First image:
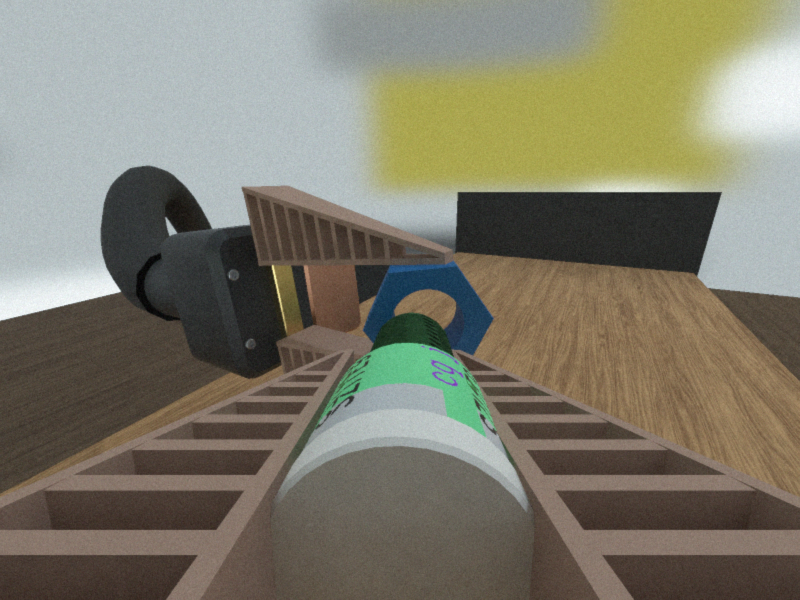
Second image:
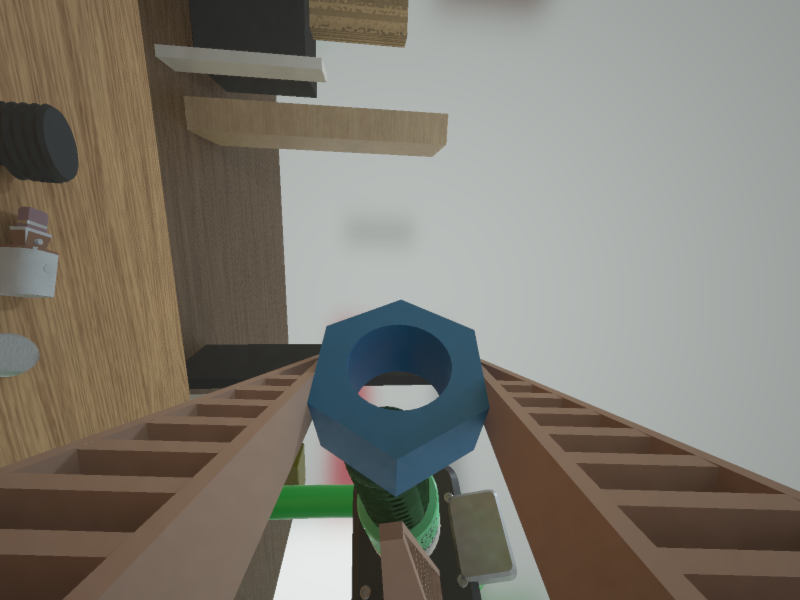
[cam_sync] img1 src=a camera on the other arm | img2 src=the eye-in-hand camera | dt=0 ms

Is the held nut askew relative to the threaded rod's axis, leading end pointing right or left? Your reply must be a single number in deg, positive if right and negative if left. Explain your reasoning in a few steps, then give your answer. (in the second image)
Leading end at (398, 408)
20 mm back along its center line: (399, 363)
If it were straight, that would be at (390, 362)
The difference has a component of 8.7 px right
At about 4.24 px/mm, that's 8.7 / 4.24 = 2.1 mm
Its back end leans asin(2.1 / 20) = 6° that way, so its leading end points left
=> -6

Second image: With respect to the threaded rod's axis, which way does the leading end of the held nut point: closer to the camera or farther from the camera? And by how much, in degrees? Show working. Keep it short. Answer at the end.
Leading end at (398, 408)
20 mm back along its center line: (399, 363)
If it were straight, that would be at (390, 362)
The difference has a component of 2.7 px closer to the camera
At about 3.38 px/mm, that's 2.7 / 3.38 = 0.8 mm
Its back end leans asin(0.8 / 20) = 2° that way, so its leading end points farther from the camera
=> Farther, 2°

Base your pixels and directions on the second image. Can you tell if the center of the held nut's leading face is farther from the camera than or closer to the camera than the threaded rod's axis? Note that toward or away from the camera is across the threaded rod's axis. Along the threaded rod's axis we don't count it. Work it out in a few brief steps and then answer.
The second image: leading end at (398, 408), threaded rod at (382, 442)
The first image: leading end at (427, 324), threaded rod at (411, 347)
Let g be the gap along the axis, d the offset away from the second image's camera, and s the offset to the right in the second image
s ≈ 6.2 mm
In the second image it looks 7.0 mm out along the axis: 0.45 g + 0.89 d - 0.06 s = 7.0
In the first image it looks 5.0 mm across the axis (right is positive): 0.99 d + 0.1 s = 5.0
Solving: g = 7.6 mm, d = 4.4 mm
=> Farther
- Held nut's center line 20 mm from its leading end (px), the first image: (424, 307)
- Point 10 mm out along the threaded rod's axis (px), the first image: (412, 338)
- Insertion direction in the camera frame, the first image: [-0.05, 0.17, -0.98]
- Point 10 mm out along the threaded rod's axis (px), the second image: (377, 423)
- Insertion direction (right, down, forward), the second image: [0.09, 0.75, 0.66]
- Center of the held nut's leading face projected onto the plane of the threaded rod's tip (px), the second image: (400, 422)
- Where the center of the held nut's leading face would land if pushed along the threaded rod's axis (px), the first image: (428, 330)

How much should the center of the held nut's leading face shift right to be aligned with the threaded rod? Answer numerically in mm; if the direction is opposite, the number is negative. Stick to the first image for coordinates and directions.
-5.5

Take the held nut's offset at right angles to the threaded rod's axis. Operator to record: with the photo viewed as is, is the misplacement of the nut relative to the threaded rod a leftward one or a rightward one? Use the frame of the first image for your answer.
Rightward
